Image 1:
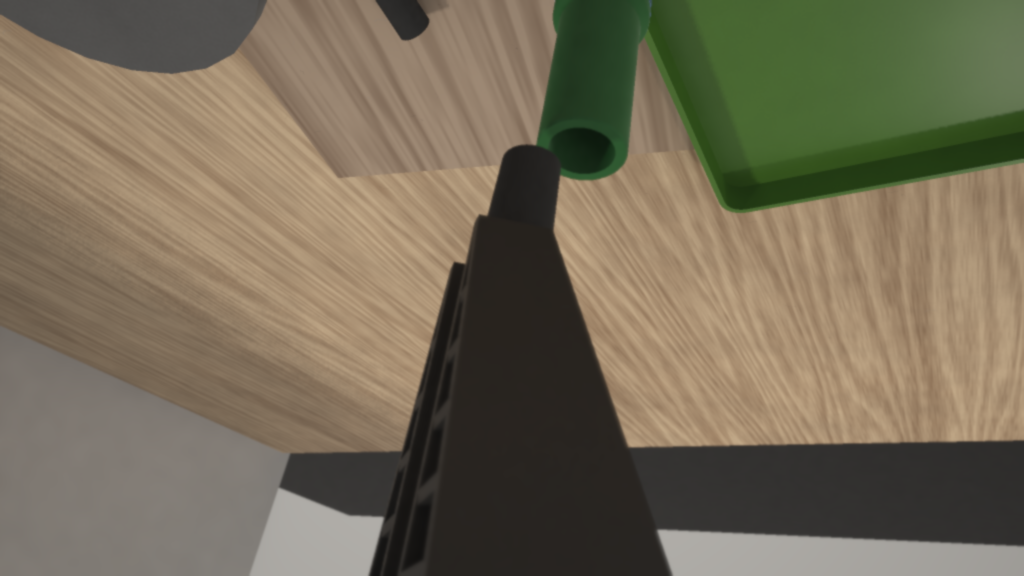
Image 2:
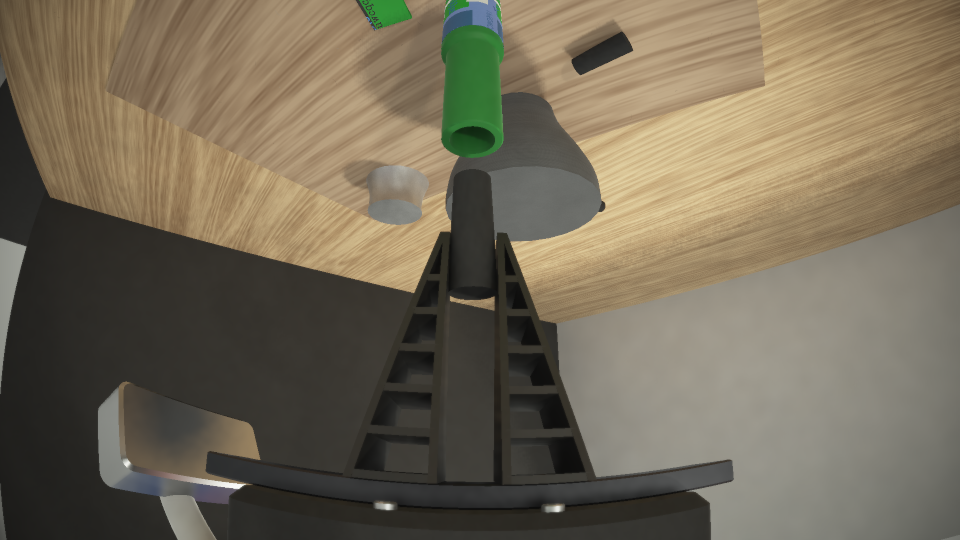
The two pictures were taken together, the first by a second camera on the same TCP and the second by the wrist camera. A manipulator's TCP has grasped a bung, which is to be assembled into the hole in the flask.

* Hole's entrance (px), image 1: (581,151)
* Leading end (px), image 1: (531,165)
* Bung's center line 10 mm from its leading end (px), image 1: (523,205)
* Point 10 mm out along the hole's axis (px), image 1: (576,189)
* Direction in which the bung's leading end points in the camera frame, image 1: [0.15, -0.85, 0.50]
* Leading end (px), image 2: (472,179)
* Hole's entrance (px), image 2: (472,140)
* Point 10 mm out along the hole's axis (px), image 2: (472,167)
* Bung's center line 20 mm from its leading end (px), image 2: (472,236)
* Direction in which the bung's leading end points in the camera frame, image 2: [-0.02, -0.94, 0.34]
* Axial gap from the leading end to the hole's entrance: 7.9 mm
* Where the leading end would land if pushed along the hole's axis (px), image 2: (472,159)
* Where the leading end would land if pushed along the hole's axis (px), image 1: (537,135)
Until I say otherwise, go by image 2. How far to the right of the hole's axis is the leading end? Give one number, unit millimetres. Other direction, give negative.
0.0
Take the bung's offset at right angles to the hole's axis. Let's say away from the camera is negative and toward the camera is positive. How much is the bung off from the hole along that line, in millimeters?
-9.8 mm
